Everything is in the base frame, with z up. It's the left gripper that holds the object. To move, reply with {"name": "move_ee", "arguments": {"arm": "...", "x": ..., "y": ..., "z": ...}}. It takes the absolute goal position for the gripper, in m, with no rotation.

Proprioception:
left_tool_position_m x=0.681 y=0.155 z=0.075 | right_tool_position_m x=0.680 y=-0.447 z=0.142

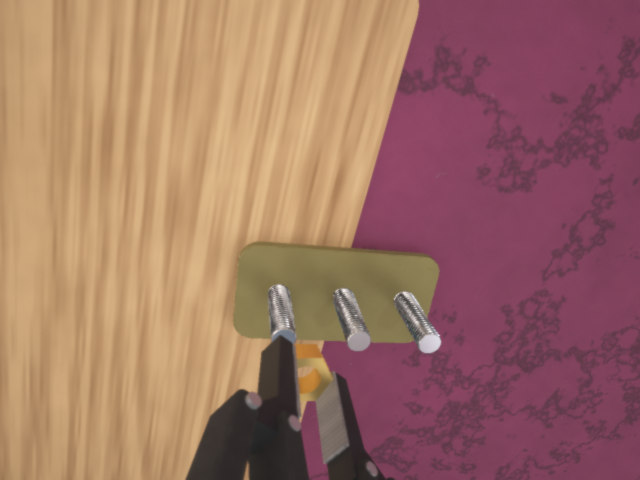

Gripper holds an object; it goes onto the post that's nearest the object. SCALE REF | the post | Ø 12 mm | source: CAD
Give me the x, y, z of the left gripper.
x=0.681 y=0.155 z=0.075
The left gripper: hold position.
{"name": "move_ee", "arguments": {"arm": "left", "x": 0.681, "y": 0.155, "z": 0.075}}
